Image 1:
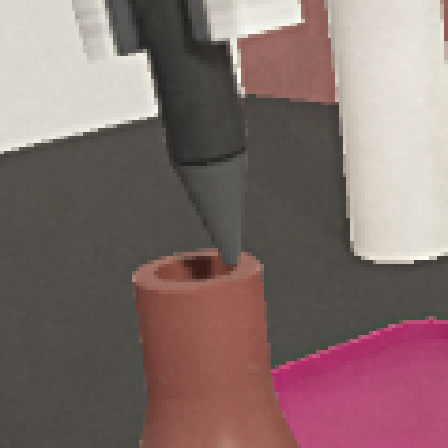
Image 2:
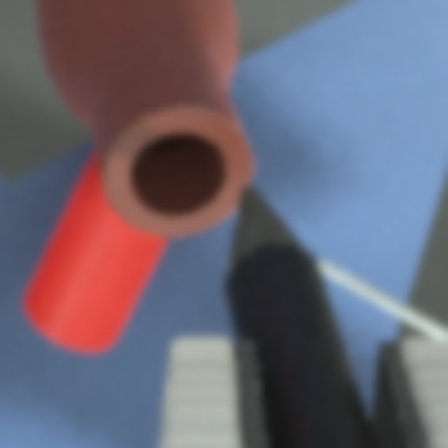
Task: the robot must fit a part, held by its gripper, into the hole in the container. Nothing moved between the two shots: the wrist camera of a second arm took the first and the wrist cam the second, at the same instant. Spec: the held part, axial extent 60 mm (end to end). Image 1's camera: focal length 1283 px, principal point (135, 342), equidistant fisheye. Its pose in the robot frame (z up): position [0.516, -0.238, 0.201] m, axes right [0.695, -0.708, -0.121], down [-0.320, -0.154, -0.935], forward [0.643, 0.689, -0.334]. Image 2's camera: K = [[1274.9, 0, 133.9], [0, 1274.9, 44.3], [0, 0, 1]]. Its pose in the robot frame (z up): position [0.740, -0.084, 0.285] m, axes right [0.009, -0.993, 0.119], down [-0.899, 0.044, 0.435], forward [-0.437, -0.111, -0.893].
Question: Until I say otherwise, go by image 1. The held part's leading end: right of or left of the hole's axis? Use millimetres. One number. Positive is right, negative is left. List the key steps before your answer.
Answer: Leading end at (231, 262), hole at (196, 268)
Gap along the axis ≈ 2.5 mm
Pushed straight in, it lands at (233, 278)
Its miss has a component of 36.0 px right
Scale that way ≈ 6.64 px/mm
Offset = 36.0 / 6.64 = 5.4 mm
So: 5.4

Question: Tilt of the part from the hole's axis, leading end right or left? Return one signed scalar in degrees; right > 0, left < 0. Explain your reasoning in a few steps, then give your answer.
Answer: Leading end at (231, 262)
30 mm back along its center line: (191, 65)
If it were straight, that would be at (210, 60)
The difference has a component of 18.9 px left
At about 7.11 px/mm, that's 18.9 / 7.11 = 2.7 mm
Its rear end leans asin(2.7 / 30) = 5° that way, so its leading end points right
So: 5

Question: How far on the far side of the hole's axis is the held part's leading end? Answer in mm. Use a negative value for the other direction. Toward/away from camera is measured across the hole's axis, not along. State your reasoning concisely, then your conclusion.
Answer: Image 1: leading end at (231, 262), hole at (196, 268)
Image 2: leading end at (248, 191), hole at (178, 175)
Let g be the gap along the axis, d the offset away from image 1's camera, and s the offset to the right in image 1
s ≈ 5.4 mm
In image 1 it looks 0.3 mm out along the axis: 0.96 g + 0.29 d = 0.3
In image 2 it looks 4.6 mm out along the axis: 0.54 g - 0.74 d - 0.39 s = 4.6
Solving: g = 2.5 mm, d = -7.2 mm
So: -7.2
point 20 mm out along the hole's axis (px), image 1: (181, 140)
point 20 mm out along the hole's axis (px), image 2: (204, 265)
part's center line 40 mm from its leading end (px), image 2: (314, 434)
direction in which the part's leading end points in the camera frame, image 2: [-0.09, -0.53, 0.84]
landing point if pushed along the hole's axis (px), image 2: (245, 181)

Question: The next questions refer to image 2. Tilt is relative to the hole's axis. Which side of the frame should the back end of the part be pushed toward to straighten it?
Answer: Right

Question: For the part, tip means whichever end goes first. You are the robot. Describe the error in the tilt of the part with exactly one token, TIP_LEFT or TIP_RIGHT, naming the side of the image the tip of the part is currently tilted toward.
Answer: TIP_RIGHT
